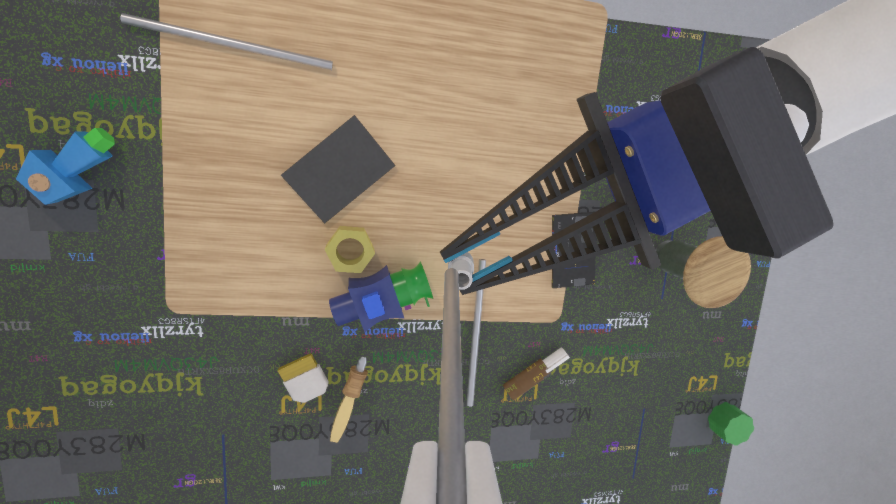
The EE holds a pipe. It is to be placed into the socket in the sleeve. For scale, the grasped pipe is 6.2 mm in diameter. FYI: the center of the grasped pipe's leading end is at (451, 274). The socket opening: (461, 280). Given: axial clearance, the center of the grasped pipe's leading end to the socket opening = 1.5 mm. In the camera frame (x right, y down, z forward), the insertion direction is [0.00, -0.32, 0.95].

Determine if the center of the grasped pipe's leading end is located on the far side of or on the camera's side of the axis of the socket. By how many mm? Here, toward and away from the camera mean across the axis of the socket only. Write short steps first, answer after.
Leading end at (451, 274), socket at (461, 280)
Gap along the axis ≈ 1.5 mm
Pushed straight in, it lands at (451, 273)
Its miss has a component of 7.2 px towards the camera
Scale that way ≈ 2.05 px/mm
Offset = 7.2 / 2.05 = 3.5 mm
So: camera's side, 3.5 mm
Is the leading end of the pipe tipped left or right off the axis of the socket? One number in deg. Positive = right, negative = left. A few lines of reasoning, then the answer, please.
Leading end at (451, 274)
50 mm back along its center line: (451, 328)
If it were straight, that would be at (451, 328)
The difference has a component of 0.0 px right
At about 2.89 px/mm, that's 0.0 / 2.89 = 0.0 mm
Its back end leans asin(0.0 / 50) = 0° that way
So: 0
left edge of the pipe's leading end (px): (444, 274)
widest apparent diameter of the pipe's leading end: 14 px
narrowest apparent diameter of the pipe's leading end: 13 px
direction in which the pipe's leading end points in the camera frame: [0.00, -0.32, 0.95]
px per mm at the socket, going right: 2.2
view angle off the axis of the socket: 23 degrees
